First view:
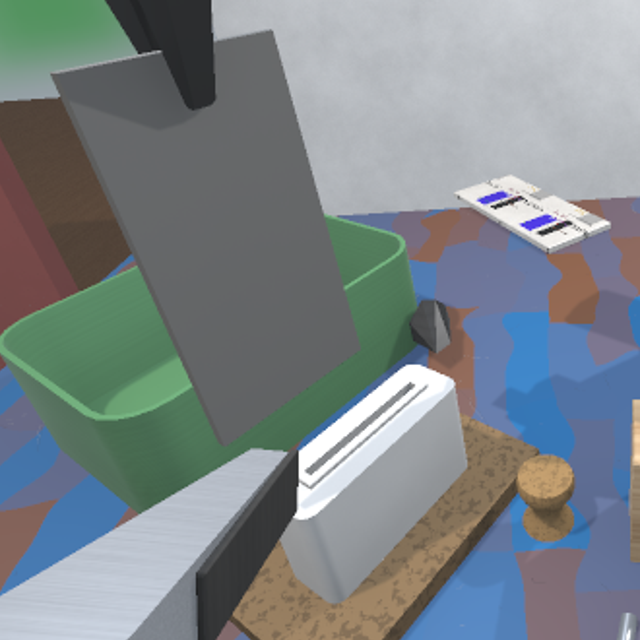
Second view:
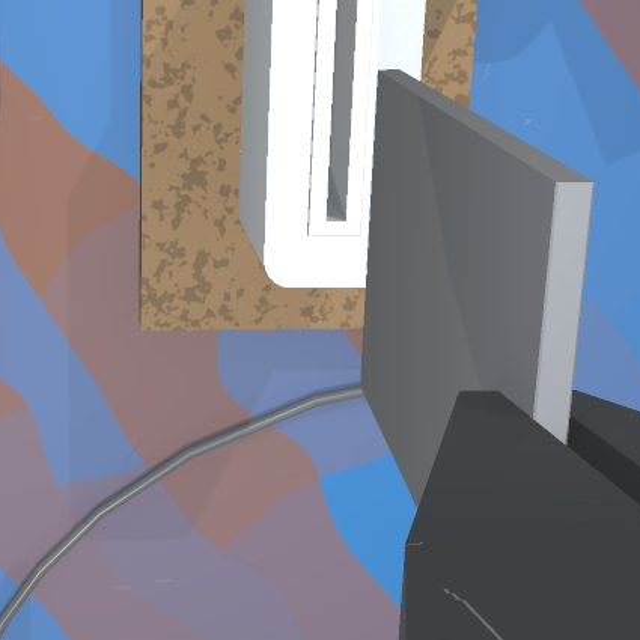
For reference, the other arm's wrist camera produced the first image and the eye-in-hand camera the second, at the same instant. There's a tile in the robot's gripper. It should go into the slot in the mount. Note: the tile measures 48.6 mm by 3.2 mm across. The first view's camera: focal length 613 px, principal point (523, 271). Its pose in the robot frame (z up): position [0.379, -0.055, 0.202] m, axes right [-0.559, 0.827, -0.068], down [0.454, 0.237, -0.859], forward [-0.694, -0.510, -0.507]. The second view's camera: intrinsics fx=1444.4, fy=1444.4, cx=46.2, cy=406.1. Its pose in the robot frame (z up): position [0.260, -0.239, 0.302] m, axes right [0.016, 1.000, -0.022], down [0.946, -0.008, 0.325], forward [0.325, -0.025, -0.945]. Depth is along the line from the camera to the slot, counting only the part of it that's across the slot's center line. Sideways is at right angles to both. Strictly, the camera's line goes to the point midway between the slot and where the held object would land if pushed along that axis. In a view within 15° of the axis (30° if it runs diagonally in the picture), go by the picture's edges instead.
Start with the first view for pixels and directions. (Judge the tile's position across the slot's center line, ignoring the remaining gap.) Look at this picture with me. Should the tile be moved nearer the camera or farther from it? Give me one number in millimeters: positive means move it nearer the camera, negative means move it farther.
-11.1 mm
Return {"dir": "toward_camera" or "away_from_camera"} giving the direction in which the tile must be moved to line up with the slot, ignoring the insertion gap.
{"dir": "away_from_camera"}
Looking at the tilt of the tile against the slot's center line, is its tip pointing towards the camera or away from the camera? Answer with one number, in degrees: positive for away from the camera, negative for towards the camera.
-2
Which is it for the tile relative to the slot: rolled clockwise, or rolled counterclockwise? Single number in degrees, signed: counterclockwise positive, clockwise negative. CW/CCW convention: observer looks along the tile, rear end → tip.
0
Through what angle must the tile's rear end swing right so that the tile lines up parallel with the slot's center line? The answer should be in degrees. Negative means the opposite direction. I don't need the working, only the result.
1
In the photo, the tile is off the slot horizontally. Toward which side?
The left side
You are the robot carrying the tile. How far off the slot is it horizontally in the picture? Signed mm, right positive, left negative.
-16.7 mm
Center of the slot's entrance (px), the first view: (364, 424)
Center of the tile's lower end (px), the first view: (296, 392)
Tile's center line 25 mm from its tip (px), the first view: (271, 321)
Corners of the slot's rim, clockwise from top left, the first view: (303, 471), (409, 382), (416, 385), (310, 475)
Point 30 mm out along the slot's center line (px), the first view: (345, 356)
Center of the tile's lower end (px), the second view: (378, 233)
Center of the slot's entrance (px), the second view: (343, 76)
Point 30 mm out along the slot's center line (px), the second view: (378, 99)
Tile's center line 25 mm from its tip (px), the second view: (407, 270)
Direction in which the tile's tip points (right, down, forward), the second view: [0.06, -0.32, 0.95]
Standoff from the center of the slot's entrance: 30.7 mm
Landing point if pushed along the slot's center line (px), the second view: (343, 195)
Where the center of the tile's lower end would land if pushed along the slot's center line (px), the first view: (320, 465)
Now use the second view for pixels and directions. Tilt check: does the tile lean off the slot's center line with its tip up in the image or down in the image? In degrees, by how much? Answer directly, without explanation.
0°
